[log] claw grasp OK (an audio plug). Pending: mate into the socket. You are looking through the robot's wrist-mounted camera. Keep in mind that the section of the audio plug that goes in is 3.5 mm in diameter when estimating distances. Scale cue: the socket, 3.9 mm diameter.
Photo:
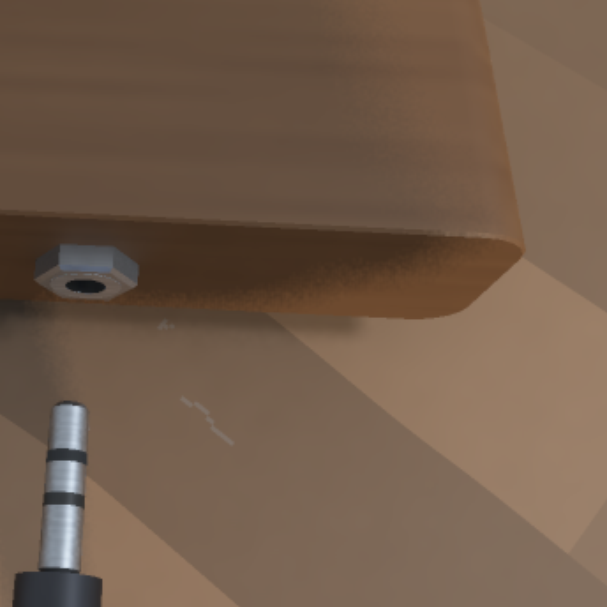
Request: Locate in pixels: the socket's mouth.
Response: [85, 286]
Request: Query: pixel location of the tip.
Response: [70, 404]
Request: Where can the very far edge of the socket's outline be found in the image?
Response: [85, 292]
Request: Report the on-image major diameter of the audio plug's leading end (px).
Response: 27 px
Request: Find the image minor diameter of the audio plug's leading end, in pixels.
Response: 8 px
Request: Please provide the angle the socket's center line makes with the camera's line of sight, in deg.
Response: 70°
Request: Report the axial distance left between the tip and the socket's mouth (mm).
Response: 11.1 mm
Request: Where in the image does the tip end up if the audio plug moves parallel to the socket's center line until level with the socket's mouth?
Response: [77, 286]
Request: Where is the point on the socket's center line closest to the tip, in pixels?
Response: [78, 404]
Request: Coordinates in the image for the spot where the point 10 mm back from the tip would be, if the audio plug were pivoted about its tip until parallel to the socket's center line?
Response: [62, 525]
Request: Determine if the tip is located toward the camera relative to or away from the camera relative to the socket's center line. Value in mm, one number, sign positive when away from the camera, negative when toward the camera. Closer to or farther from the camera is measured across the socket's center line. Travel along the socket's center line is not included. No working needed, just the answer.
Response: 0.2
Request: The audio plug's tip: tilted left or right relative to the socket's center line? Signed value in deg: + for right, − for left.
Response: 0
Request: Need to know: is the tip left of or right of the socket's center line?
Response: Left
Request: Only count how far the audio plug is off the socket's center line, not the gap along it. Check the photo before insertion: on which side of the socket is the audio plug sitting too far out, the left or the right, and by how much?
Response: The left, 0.7 mm
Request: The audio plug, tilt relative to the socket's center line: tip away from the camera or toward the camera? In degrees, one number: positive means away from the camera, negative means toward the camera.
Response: 3
